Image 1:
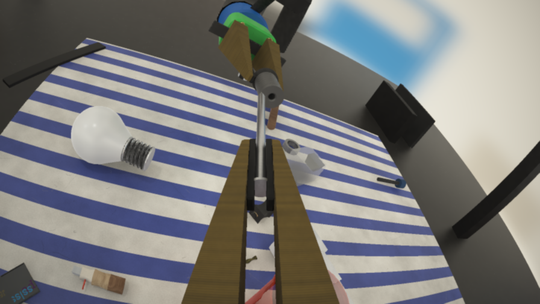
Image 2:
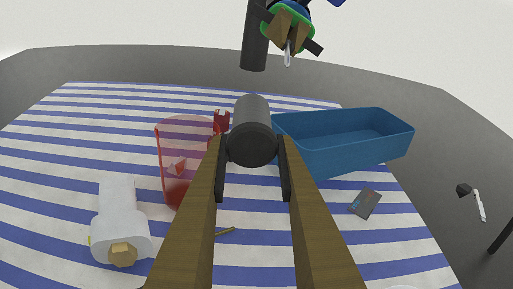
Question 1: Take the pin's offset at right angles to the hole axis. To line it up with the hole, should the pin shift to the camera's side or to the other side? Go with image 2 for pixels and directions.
the other side
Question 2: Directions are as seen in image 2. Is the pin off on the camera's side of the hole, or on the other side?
the camera's side
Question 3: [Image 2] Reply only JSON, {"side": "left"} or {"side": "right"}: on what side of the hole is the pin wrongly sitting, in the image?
{"side": "right"}
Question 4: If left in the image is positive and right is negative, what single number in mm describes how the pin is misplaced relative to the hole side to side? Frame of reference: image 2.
-20 mm
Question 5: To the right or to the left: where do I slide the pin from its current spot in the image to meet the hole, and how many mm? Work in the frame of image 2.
To the left, 20 mm
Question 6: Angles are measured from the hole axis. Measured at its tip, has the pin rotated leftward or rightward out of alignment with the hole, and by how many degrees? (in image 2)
Leftward, 6°
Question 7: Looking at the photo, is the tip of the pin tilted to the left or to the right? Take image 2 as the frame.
To the left.
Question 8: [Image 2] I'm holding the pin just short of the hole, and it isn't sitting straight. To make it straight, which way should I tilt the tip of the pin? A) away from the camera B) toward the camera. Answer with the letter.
A
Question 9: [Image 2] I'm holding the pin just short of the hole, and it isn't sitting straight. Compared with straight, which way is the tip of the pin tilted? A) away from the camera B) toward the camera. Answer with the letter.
B
